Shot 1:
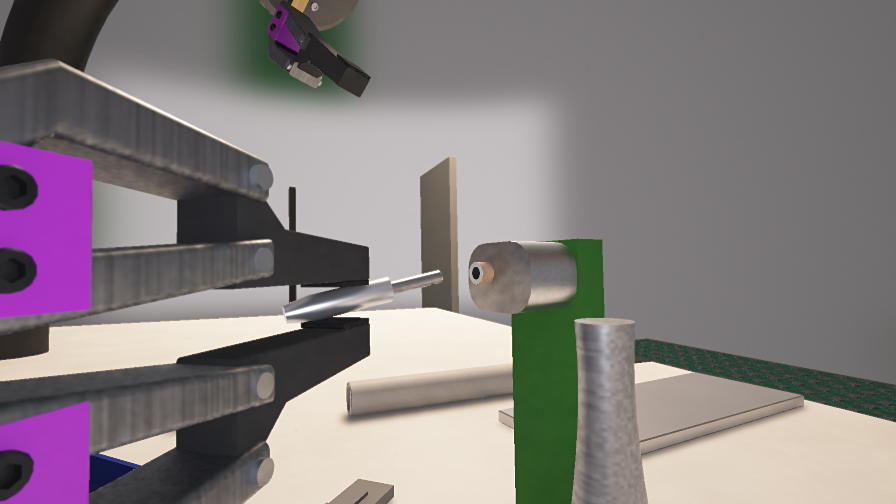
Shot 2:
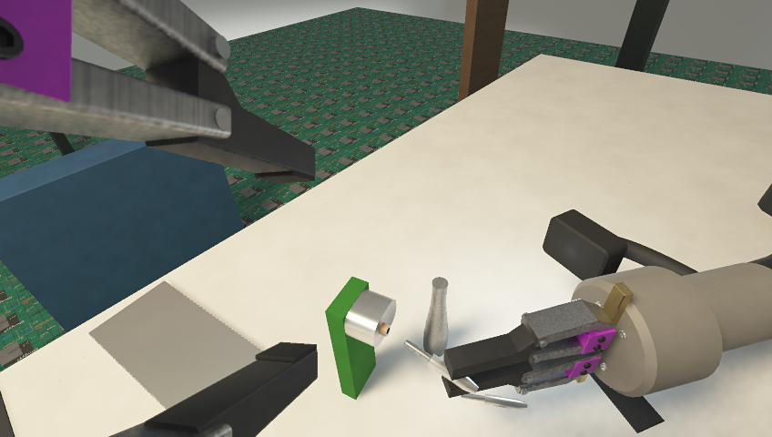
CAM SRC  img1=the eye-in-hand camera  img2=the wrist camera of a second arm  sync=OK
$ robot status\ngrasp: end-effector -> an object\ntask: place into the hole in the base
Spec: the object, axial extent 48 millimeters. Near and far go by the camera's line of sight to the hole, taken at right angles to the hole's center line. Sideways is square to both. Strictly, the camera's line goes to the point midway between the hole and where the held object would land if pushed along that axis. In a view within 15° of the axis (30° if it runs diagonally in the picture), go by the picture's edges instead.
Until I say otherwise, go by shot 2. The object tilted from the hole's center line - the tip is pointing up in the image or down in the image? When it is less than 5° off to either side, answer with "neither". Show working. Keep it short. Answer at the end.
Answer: Tip at (405, 341)
30 mm back along its center line: (448, 371)
If it were straight, that would be at (452, 361)
The difference has a component of 10.6 px down in the image
At about 1.81 px/mm, that's 10.6 / 1.81 = 5.9 mm
Its rear end leans asin(5.9 / 30) = 11° that way, so its tip points up in the image
Answer: Up
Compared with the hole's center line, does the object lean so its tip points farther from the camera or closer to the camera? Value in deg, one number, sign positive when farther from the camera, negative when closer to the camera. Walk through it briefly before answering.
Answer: If it were straight, the object would be seen about 76° from end-on
It's seen about 83° from end-on
Its rear end leans 83 - 76 = 7° farther from the camera, so its tip points closer to the camera
Answer: -7
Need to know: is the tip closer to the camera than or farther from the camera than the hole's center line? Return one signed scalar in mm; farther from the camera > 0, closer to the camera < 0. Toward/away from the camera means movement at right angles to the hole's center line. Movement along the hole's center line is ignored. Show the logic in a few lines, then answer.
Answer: Shot 2: tip at (405, 341), hole at (388, 330)
Shot 1: tip at (441, 276), hole at (476, 273)
Let g be the gap along the axis, d the offset away from shot 2's camera, and s the offset downward in shot 2
s ≈ 2.1 mm
In shot 2 it looks 11.9 mm out along the axis: 0.96 g + 0.28 d = 11.9
In shot 1 it looks 0.6 mm across the axis (down is positive): 0.87 d + 0.5 s = 0.6
Solving: g = 12.5 mm, d = -0.5 mm
Answer: -0.5
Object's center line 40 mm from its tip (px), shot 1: (315, 307)
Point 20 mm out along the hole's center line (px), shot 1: (424, 274)
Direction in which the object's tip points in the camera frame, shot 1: [0.87, -0.19, 0.46]
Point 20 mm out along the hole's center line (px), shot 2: (417, 343)
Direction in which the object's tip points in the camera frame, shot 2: [-0.82, -0.47, 0.32]
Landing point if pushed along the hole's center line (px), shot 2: (386, 334)
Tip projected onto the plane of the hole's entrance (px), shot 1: (472, 275)
